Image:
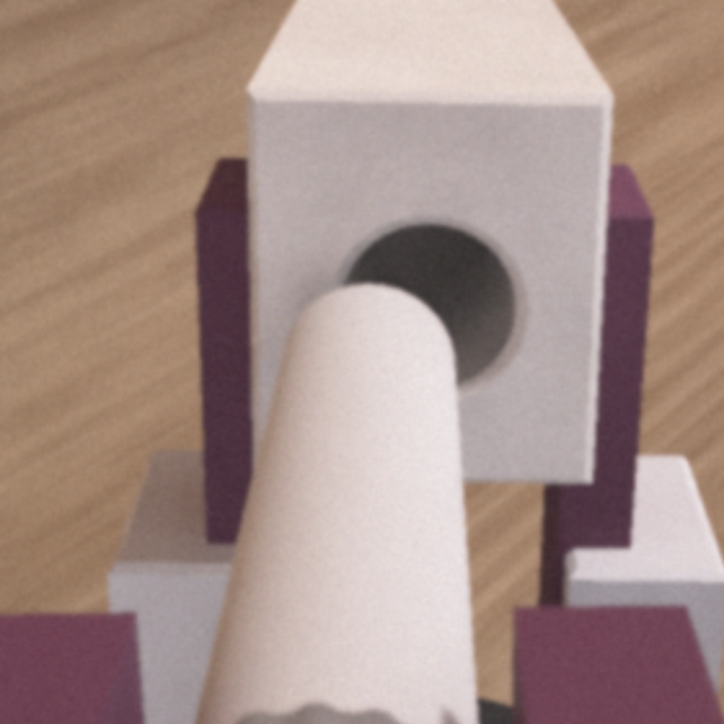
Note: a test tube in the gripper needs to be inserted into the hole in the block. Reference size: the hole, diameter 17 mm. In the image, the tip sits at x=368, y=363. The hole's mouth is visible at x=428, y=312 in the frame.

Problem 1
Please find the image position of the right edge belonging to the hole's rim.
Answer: x=516, y=314
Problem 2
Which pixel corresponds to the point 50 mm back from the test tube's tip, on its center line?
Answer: x=344, y=644
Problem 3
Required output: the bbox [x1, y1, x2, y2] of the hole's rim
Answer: [340, 227, 516, 393]
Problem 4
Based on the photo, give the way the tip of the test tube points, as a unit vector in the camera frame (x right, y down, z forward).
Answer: [-0.01, -0.29, 0.96]
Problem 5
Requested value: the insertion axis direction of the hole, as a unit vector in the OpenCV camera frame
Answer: [-0.01, -0.29, 0.96]
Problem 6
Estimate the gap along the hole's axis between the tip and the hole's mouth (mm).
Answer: 2.7 mm
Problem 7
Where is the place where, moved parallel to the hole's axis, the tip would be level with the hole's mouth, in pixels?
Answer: x=369, y=352
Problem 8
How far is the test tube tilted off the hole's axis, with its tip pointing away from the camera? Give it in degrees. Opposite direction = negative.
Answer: 0
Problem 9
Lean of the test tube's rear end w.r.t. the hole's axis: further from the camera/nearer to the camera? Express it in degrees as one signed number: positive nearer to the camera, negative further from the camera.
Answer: 0
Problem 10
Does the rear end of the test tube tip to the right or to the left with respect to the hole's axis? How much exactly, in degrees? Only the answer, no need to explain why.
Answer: 0°
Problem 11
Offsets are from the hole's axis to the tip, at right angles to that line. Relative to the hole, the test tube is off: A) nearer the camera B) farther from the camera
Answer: B
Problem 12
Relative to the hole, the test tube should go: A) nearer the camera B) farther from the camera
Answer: A
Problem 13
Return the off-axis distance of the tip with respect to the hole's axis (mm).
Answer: 7.1 mm
